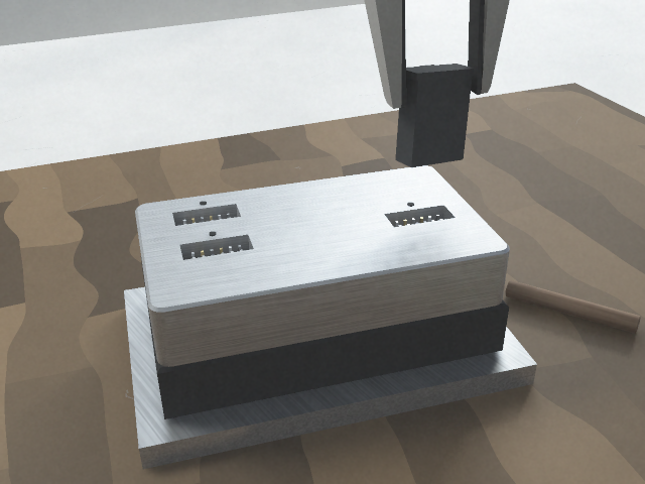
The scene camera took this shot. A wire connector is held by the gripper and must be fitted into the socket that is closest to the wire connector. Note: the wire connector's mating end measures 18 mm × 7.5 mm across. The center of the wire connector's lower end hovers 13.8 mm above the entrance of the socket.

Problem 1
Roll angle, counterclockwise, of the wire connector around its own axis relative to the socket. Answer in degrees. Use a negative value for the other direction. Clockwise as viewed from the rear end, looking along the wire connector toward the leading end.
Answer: 14

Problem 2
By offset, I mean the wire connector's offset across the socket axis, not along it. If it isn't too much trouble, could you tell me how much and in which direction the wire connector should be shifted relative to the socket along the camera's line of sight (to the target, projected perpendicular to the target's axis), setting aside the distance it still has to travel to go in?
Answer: 7 mm toward the camera

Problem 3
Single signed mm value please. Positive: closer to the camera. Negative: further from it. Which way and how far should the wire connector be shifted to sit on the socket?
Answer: 7

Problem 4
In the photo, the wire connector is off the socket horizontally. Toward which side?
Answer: The right side

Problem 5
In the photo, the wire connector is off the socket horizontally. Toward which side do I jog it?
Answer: The left side

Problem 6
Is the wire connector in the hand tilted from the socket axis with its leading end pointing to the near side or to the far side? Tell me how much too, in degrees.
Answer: 8° to the near side

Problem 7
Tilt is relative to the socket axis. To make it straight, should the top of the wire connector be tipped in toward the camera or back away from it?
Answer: It should be tipped 8 degrees in toward the camera.

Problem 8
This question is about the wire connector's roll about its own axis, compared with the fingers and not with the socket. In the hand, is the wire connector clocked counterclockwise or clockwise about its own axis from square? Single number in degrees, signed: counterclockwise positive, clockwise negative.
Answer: 14
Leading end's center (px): (429, 160)
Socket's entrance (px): (419, 215)
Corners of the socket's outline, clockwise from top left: (384, 213), (444, 204), (455, 217), (393, 227)
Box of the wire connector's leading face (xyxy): [395, 153, 463, 168]
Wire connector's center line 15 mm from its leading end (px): (434, 107)
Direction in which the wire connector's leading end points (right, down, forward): [-0.03, 0.92, 0.40]
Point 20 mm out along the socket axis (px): (424, 150)
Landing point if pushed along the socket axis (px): (426, 203)
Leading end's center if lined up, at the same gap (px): (422, 171)
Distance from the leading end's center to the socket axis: 0.008 m
